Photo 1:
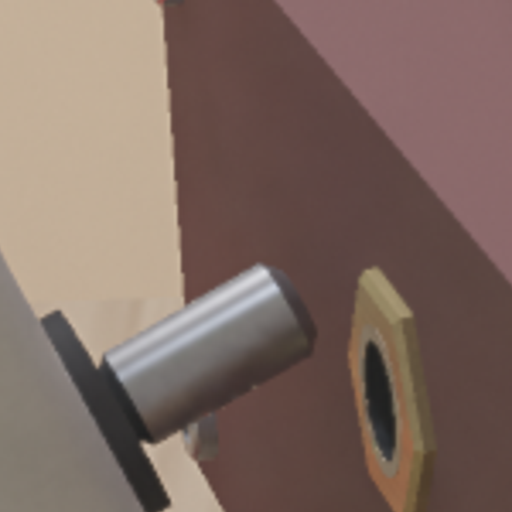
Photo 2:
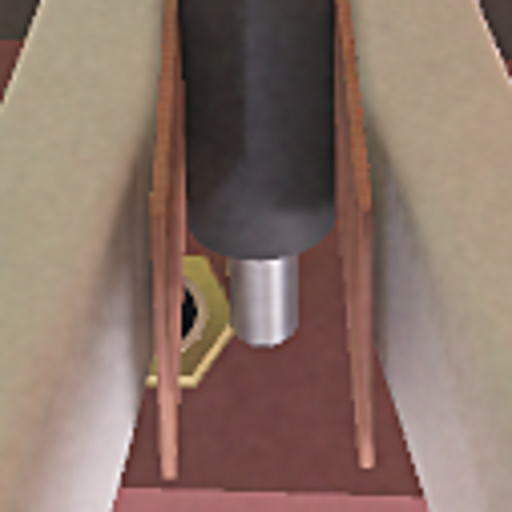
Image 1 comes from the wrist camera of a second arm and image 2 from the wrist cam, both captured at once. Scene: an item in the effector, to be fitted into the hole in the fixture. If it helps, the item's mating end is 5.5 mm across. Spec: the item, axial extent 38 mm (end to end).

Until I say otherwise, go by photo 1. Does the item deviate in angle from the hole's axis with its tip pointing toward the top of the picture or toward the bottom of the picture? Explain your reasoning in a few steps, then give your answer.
Tip at (298, 302)
10 mm back along its center line: (131, 397)
If it were straight, that would be at (110, 329)
The difference has a component of 70.4 px toward the bottom of the picture
At about 19.45 px/mm, that's 70.4 / 19.45 = 3.6 mm
Its back end leans asin(3.6 / 10) = 21° that way, so its tip points toward the top of the picture
Answer: Up

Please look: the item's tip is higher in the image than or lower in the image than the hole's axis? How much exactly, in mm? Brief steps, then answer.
Tip at (298, 302), hole at (380, 400)
Gap along the axis ≈ 1.9 mm
Pushed straight in, it lands at (333, 296)
Its miss has a component of 109.7 px toward the top of the picture
Scale that way ≈ 19.59 px/mm
Offset = 109.7 / 19.59 = 5.6 mm
Answer: Higher, 5.6 mm

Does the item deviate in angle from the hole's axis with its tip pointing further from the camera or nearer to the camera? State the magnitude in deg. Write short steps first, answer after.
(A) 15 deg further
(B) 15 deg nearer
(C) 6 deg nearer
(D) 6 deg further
If it were straight, the item would be seen about 78° from end-on
It's seen about 84° from end-on
Its back end leans 84 - 78 = 6° further from the camera, so its tip points nearer to the camera
Answer: C

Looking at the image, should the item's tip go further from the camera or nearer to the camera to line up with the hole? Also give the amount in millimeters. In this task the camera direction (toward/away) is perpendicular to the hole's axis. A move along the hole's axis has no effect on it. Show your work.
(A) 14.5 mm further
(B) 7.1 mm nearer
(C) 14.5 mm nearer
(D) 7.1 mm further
Photo 1: tip at (298, 302), hole at (380, 400)
Photo 2: tip at (264, 330), hole at (159, 313)
Let g be the gap along the axis, d the offset away from photo 1's camera, and s the offset downward in photo 1
s ≈ -5.6 mm
In photo 1 it looks 3.4 mm out along the axis: 0.97 g + 0.22 d = 3.4
In photo 2 it looks 8.4 mm across the axis (right is positive): 0.96 d - 0.29 s = 8.4
Solving: g = 1.9 mm, d = 7.1 mm
Answer: B
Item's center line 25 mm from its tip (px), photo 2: (258, 58)
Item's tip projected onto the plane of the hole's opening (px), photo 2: (264, 342)

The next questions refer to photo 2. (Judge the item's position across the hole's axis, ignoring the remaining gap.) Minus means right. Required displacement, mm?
8.5 mm

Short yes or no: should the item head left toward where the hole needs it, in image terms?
Yes
